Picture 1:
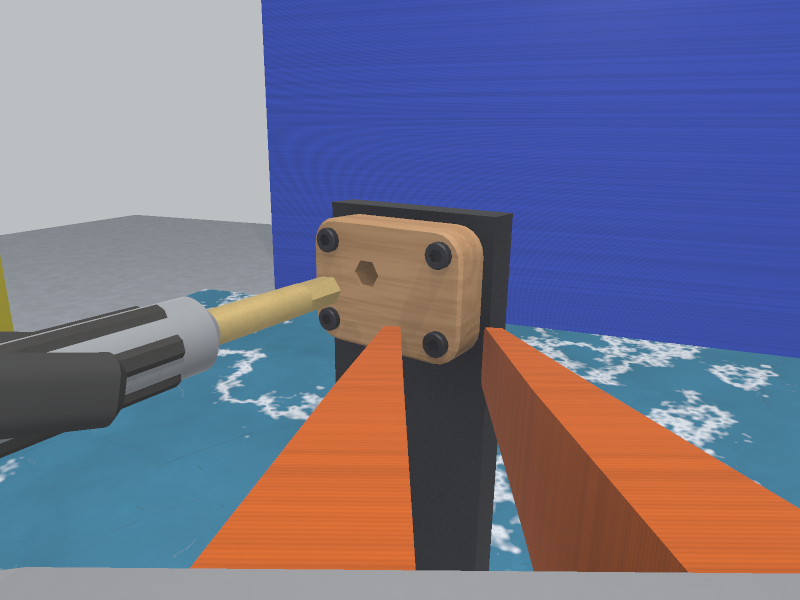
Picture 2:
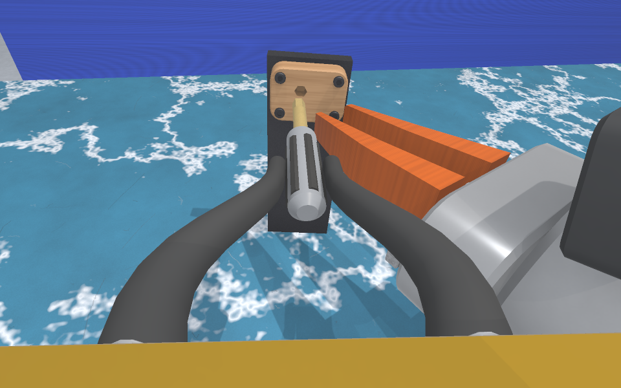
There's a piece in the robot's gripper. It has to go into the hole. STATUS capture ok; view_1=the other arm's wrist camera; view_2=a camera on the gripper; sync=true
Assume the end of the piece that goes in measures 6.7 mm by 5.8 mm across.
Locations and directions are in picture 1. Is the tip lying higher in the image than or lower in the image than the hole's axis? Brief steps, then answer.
Tip at (330, 289), hole at (366, 273)
Gap along the axis ≈ 11.9 mm
Pushed straight in, it lands at (362, 279)
Its miss has a component of 4.3 px toward the bottom of the picture
Scale that way ≈ 4.13 px/mm
Offset = 4.3 / 4.13 = 1.0 mm
Answer: Lower
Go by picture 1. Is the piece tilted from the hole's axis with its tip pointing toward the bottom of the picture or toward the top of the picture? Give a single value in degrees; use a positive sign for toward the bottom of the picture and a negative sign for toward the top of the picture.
-1
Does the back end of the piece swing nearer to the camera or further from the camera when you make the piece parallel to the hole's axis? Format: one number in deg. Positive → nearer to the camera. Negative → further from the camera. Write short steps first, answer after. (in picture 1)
If it were straight, the piece would be seen about 44° from end-on
It's seen about 42° from end-on
Its back end leans 44 - 42 = 2° nearer to the camera, so its tip points further from the camera
Answer: -2
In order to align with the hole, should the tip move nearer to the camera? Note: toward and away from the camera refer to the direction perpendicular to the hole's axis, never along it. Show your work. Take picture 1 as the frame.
Picture 1: tip at (330, 289), hole at (366, 273)
Picture 2: tip at (298, 103), hole at (300, 91)
Let g be the gap along the axis, d the offset away from picture 1's camera, and s the offset downward in picture 1
s ≈ 1.1 mm
In picture 1 it looks 8.8 mm out along the axis: 0.64 g + 0.77 d = 8.8
In picture 2 it looks -1.1 mm across the axis (right is positive): -0.95 d + 0.31 s = -1.1
Solving: g = 11.9 mm, d = 1.5 mm
Answer: Yes
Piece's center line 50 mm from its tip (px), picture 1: (125, 356)
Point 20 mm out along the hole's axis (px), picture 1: (308, 290)
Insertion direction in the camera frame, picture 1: [0.57, -0.22, 0.79]
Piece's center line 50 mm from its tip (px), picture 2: (302, 154)
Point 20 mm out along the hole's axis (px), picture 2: (300, 107)
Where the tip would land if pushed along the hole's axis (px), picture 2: (298, 93)
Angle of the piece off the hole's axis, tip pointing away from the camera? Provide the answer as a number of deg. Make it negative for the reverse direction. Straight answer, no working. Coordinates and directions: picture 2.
0
